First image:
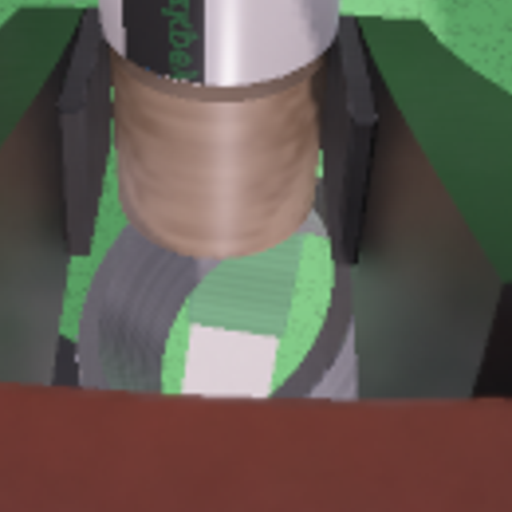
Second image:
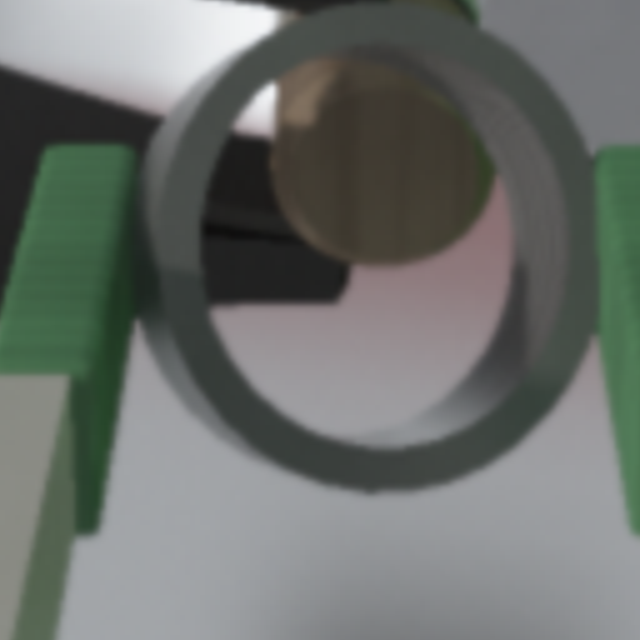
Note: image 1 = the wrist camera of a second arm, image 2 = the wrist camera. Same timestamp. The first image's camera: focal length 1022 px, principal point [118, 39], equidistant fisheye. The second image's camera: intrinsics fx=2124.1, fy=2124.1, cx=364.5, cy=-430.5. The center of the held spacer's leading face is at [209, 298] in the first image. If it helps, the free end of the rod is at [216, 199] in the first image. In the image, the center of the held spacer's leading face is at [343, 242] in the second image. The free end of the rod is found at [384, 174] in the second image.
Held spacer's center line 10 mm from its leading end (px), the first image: [249, 330]
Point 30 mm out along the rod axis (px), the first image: [211, 358]
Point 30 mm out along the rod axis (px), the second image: [395, 352]
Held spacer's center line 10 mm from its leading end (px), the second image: [373, 240]
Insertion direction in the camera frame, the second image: [-0.02, -0.21, 0.98]
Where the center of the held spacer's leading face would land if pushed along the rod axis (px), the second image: [341, 174]
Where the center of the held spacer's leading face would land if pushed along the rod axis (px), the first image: [210, 225]
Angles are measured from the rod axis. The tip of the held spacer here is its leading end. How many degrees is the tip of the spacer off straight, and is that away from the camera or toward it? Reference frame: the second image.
30.1°, away from the camera
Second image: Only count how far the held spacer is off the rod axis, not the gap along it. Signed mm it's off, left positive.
4.2 mm
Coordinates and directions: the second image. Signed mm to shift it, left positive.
-4.2 mm
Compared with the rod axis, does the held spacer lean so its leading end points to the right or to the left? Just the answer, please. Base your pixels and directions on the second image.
Left
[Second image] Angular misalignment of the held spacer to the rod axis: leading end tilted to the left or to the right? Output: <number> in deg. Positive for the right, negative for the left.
-15.7
